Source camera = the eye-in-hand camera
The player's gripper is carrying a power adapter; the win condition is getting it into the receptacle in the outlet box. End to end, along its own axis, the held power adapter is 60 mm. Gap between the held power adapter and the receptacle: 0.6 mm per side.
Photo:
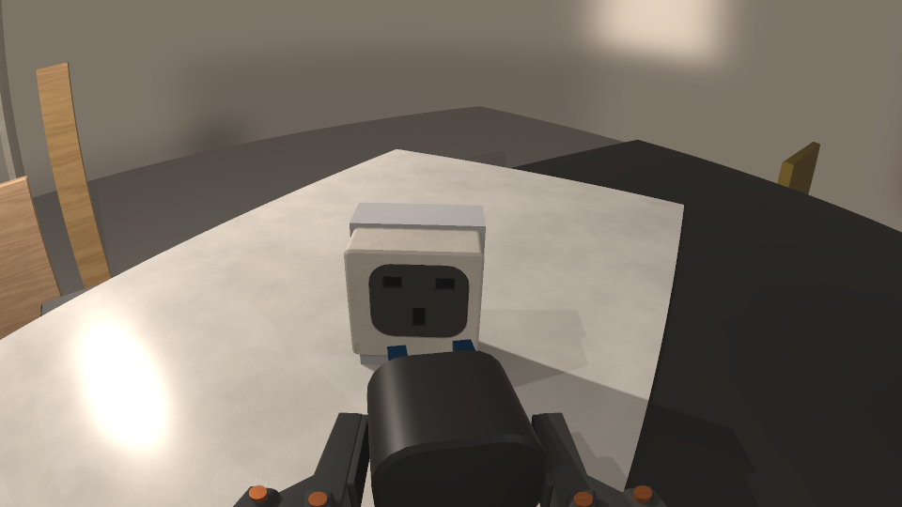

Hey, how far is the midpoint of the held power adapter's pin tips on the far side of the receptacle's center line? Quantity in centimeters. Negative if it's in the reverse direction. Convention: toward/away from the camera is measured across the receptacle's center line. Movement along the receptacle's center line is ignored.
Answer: -0.16
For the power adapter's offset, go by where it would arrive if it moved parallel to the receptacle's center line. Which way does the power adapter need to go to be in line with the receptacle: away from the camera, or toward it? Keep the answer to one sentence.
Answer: It needs to go away from the camera.
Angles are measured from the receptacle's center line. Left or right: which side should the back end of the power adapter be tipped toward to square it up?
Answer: Left
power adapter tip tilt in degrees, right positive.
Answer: -9.0
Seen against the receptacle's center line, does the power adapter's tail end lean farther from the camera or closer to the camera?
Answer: closer
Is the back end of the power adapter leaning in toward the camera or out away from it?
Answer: toward
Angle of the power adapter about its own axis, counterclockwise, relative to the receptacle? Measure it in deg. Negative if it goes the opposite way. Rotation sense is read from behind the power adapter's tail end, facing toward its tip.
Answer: 1.7
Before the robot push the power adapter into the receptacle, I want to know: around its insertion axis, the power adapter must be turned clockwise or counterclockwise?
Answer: Clockwise
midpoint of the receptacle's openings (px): (418, 303)
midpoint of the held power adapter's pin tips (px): (430, 370)
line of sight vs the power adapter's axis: 33.7°
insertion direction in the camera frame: [0.00, -0.45, 0.89]
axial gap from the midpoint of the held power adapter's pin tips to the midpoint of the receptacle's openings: 4.51 cm
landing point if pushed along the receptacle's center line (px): (434, 301)
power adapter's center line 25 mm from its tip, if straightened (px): (427, 423)
